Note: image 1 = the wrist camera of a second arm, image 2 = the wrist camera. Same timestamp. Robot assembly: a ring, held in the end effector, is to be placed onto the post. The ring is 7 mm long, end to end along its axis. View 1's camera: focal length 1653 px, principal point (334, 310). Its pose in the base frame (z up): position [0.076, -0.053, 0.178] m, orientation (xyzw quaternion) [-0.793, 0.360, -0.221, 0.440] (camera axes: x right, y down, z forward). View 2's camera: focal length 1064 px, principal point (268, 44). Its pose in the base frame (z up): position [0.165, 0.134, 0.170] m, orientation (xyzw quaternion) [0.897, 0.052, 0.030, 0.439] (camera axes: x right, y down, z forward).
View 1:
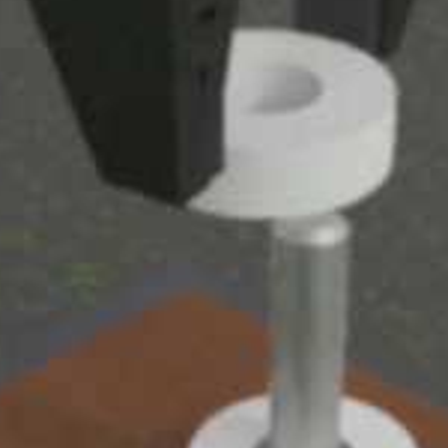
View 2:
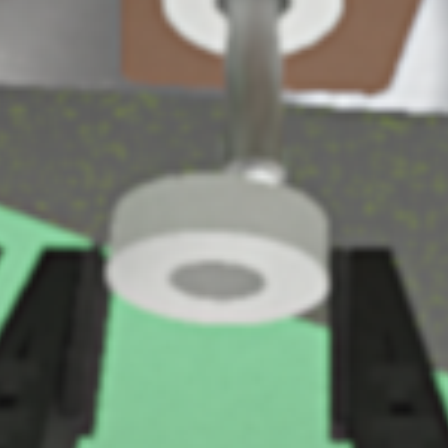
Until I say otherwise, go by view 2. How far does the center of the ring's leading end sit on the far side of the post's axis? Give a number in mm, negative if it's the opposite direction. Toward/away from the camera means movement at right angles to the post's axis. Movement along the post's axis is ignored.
-3.0

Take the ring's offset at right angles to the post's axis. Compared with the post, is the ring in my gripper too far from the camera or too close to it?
It's too close to the camera.

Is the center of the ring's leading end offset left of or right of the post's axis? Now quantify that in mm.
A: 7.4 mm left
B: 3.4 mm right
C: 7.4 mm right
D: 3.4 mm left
D

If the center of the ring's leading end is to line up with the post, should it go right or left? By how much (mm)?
right, 3.4 mm
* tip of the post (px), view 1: (310, 217)
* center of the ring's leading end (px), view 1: (262, 154)
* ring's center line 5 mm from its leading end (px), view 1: (263, 102)
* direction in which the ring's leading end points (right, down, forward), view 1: [-0.04, 0.83, 0.56]
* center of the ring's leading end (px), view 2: (221, 223)
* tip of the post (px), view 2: (252, 183)
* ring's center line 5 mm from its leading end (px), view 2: (218, 267)
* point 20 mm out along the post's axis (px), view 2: (252, 356)
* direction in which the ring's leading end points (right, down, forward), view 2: [0.03, -0.81, 0.59]
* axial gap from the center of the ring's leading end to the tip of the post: 6.7 mm
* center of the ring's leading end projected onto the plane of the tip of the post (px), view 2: (222, 169)
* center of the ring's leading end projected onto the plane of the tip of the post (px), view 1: (261, 221)
